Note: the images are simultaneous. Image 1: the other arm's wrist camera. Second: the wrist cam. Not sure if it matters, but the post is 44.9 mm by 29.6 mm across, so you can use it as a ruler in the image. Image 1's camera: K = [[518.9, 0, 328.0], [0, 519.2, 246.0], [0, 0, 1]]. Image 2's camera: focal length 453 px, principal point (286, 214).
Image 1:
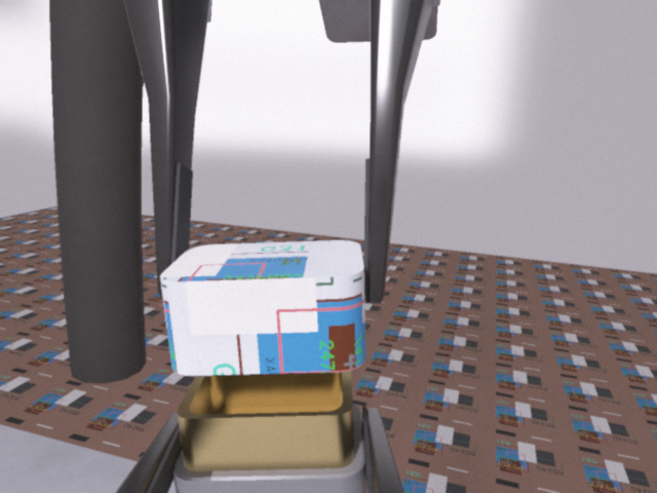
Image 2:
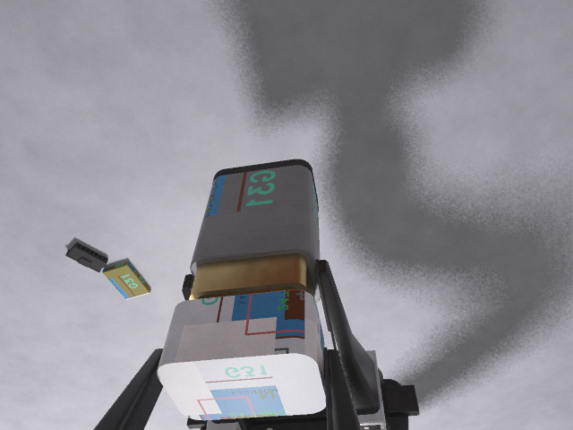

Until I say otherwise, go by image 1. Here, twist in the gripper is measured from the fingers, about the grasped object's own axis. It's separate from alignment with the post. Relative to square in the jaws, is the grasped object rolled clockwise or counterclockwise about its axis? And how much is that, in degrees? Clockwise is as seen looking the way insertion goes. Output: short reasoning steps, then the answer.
Across its leading end, its midline runs from (184, 346) to (364, 341)
Square in the fingers, that would run from (189, 340) to (363, 347)
So it's rolled about 8° counterclockwise
=> 8° counterclockwise

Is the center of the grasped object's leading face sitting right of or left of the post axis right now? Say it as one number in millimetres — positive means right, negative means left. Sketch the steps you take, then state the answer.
Leading end at (274, 343), post at (270, 386)
Gap along the axis ≈ 10.2 mm
Pushed straight on, it lands at (276, 376)
Its miss has a component of 6.9 px right
Scale that way ≈ 3.61 px/mm
Offset = 6.9 / 3.61 = 1.9 mm
=> 1.9

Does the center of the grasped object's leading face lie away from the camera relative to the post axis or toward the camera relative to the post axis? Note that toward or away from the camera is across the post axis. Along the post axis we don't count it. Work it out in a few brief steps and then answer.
Image 1: leading end at (274, 343), post at (270, 386)
Image 2: leading end at (251, 326), post at (253, 313)
Let g be the gap along the axis, d the offset away from image 1's camera, and s the offset to the right in image 1
s ≈ 1.9 mm
In image 1 it looks 11.2 mm out along the axis: 0.87 g + 0.49 d = 11.2
In image 2 it looks 4.7 mm out along the axis: 0.78 g - 0.56 d - 0.27 s = 4.7
Solving: g = 10.2 mm, d = 4.8 mm
=> Away

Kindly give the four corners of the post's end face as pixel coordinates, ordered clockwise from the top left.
(202, 362), (350, 358), (353, 414), (172, 419)

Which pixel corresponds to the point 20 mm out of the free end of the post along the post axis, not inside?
(264, 318)

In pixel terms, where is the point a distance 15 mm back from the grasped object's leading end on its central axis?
(270, 293)

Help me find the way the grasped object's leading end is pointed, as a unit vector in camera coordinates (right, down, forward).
[0.04, 0.97, 0.25]

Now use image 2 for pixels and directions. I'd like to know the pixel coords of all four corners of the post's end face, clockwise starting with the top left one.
(186, 293), (305, 281), (316, 331), (208, 341)

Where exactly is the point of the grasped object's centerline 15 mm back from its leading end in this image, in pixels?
(247, 363)

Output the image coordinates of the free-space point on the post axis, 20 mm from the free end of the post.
(248, 358)

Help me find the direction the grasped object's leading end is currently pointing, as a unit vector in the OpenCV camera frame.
[0.03, -0.63, 0.78]

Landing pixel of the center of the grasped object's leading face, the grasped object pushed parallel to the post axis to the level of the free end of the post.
(253, 304)
